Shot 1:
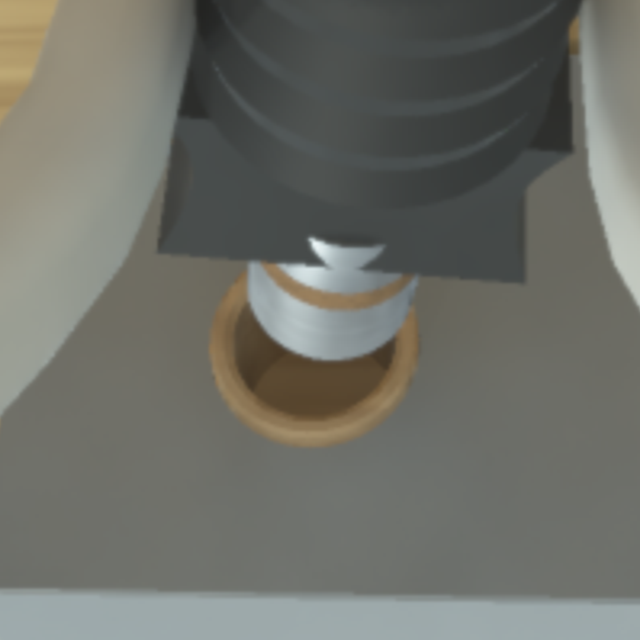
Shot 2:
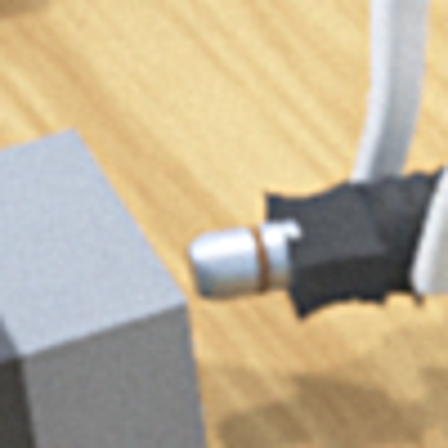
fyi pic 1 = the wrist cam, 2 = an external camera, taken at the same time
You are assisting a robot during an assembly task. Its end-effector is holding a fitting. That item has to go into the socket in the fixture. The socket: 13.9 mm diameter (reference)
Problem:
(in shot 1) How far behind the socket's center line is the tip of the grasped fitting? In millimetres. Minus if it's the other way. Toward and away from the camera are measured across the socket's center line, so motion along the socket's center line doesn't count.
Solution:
-1.3
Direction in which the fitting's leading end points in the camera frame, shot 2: [-0.93, 0.17, -0.33]
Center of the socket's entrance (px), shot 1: [314, 335]
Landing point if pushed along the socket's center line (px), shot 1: [332, 347]
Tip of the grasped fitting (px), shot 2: [192, 272]
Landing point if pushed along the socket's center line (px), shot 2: [149, 285]
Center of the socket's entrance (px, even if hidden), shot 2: [147, 285]
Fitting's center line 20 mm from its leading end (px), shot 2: [296, 253]
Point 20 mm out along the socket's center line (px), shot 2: [247, 254]
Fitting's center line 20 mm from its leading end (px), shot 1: [352, 168]
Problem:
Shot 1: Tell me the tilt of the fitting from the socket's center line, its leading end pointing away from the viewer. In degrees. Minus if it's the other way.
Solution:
-2
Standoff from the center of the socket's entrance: 8.5 mm
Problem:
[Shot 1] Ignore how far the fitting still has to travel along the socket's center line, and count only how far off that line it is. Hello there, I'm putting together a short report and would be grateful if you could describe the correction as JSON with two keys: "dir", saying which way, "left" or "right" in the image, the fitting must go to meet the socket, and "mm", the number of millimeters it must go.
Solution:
{"dir": "left", "mm": 1.4}
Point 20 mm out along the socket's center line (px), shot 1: [299, 224]
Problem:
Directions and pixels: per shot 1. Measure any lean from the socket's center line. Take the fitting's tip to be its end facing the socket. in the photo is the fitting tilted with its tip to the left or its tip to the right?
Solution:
left
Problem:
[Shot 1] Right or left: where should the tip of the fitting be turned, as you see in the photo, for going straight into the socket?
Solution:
right
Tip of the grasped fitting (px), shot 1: [327, 303]
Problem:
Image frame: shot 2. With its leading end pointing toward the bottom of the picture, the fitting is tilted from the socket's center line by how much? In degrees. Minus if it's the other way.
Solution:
-8
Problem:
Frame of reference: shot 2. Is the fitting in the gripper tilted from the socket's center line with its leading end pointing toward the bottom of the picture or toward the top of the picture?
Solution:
Up
